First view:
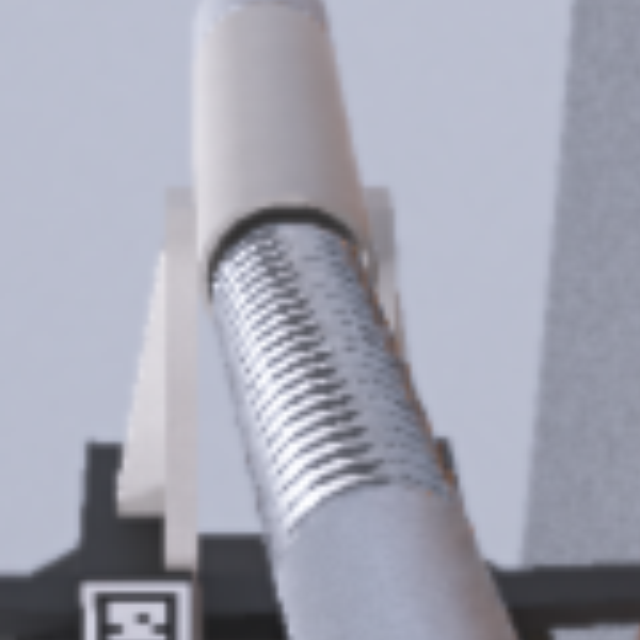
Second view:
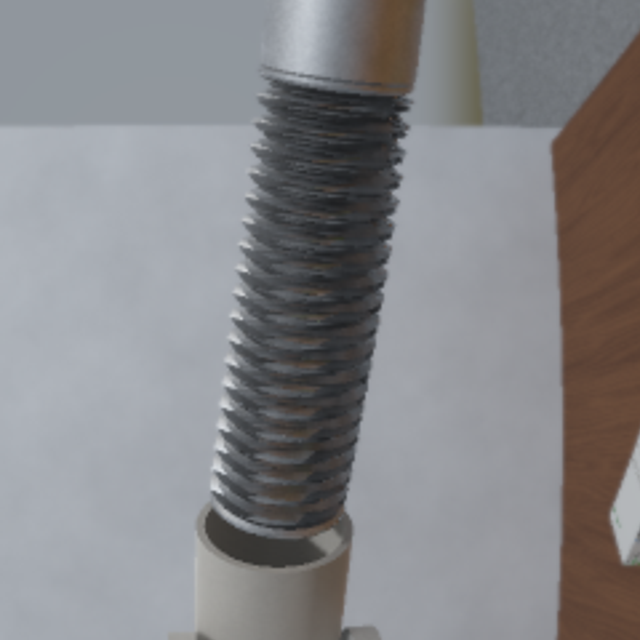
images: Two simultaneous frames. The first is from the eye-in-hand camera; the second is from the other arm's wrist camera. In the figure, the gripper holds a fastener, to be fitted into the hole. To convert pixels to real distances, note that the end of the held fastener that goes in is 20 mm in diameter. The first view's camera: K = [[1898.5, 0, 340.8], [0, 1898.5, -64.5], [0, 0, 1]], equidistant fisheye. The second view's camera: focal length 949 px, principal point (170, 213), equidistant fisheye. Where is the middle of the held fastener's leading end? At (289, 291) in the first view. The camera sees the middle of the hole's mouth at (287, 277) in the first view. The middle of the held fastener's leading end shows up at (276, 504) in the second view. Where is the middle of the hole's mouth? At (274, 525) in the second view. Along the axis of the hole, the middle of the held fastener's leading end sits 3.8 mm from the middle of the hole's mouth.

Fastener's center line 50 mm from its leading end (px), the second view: (327, 158)
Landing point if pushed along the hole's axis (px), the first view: (287, 277)

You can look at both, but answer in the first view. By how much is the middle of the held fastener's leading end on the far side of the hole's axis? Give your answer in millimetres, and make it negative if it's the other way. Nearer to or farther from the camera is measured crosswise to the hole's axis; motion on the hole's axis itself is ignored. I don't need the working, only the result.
0

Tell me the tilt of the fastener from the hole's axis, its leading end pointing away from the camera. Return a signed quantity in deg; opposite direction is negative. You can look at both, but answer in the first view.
1
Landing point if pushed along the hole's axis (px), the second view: (274, 525)

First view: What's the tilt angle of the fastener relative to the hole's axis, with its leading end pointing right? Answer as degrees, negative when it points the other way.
-5

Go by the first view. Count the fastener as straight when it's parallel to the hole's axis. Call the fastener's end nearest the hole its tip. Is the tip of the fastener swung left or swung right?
It's swung left.
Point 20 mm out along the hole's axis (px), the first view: (296, 356)
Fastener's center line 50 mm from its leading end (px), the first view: (359, 511)
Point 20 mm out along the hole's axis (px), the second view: (281, 404)
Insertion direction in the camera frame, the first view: [-0.07, -0.29, 0.95]
